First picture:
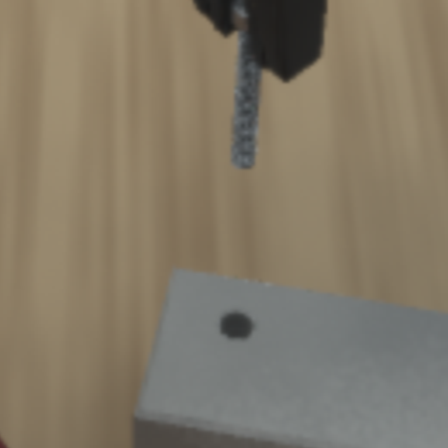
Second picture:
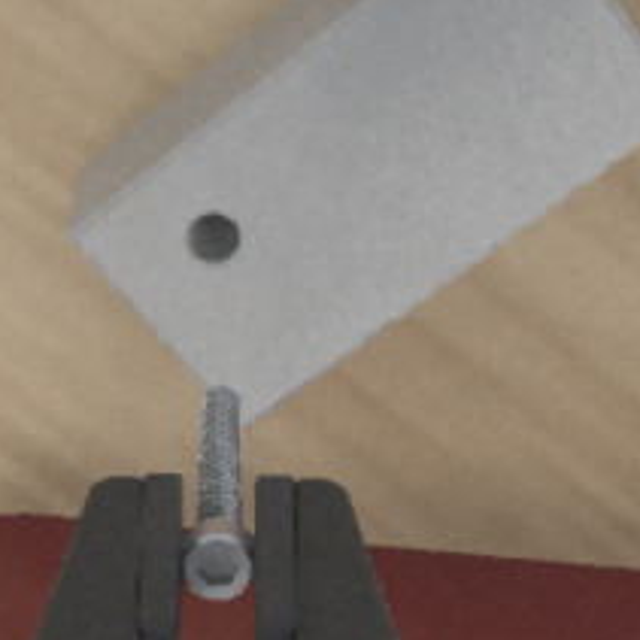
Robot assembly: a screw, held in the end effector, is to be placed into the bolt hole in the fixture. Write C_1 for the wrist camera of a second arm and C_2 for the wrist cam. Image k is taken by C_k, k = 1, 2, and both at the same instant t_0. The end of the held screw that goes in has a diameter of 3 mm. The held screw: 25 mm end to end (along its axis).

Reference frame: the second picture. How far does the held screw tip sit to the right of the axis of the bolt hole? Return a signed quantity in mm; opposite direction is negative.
1
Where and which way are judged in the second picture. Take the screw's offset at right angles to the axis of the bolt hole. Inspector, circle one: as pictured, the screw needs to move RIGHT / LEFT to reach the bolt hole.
Left
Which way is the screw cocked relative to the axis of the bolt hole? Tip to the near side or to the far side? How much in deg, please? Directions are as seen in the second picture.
1° to the far side
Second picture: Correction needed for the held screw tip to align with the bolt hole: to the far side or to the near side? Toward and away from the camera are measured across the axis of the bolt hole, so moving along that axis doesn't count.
Near side
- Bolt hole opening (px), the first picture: (236, 324)
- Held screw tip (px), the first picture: (243, 161)
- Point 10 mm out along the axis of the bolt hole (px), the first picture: (239, 271)
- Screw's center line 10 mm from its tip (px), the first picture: (247, 100)
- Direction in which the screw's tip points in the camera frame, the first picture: [-0.02, 0.80, 0.60]
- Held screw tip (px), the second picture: (221, 402)
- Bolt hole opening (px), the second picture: (214, 240)
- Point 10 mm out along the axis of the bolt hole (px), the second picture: (213, 283)
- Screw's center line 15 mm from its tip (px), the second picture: (219, 495)
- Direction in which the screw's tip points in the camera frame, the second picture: [-0.01, -0.47, 0.88]
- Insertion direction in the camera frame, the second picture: [-0.01, -0.49, 0.87]
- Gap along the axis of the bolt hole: 31 mm
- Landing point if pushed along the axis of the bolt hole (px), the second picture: (223, 248)
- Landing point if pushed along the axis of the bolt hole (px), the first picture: (236, 331)
